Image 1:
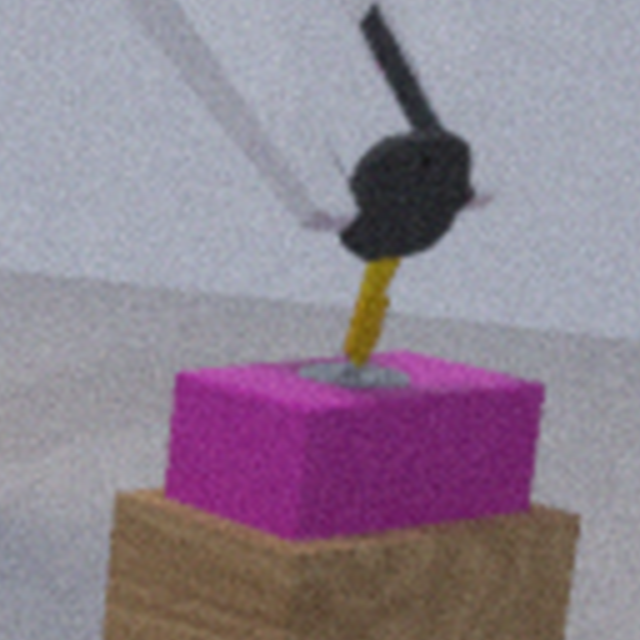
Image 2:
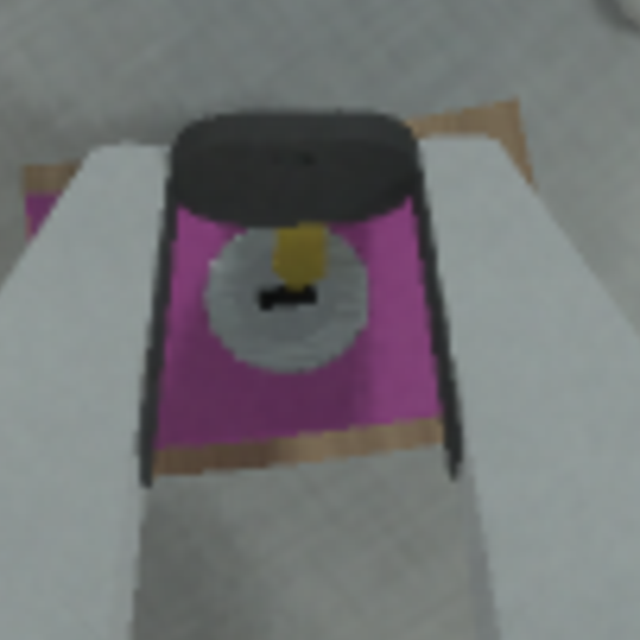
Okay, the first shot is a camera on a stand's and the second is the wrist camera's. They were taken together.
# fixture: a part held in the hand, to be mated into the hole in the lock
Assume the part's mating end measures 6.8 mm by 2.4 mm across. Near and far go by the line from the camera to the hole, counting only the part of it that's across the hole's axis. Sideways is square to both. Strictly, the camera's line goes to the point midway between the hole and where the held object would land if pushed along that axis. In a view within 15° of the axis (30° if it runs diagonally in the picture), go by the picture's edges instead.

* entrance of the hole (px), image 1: [354, 373]
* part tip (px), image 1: [357, 363]
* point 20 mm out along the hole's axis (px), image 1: [366, 269]
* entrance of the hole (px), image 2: [286, 296]
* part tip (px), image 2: [296, 278]
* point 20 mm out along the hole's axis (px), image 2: [269, 297]
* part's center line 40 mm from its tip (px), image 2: [294, 155]
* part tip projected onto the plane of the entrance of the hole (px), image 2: [298, 278]
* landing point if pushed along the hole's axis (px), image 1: [355, 375]
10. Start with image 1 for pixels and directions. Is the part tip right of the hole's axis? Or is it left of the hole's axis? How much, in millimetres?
0 mm
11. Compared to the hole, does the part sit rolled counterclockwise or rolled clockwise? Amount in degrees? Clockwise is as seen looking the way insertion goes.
Hard to tell from this view: probably between 31.0° clockwise and 2.0° clockwise. I'd look again from closer, or from another side.
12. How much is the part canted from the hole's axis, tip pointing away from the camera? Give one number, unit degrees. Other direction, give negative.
+17.9
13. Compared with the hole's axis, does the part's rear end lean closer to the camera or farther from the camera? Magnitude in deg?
closer, 17.9°
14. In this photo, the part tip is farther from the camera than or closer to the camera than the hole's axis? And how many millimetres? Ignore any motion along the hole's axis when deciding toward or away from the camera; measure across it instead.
closer, 3 mm
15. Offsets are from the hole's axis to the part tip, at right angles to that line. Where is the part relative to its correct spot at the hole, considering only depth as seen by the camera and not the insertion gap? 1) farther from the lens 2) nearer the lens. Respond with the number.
2
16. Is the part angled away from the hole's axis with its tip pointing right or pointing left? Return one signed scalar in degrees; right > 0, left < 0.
-8.0
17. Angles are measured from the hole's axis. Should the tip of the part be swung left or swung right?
It should be swung right.
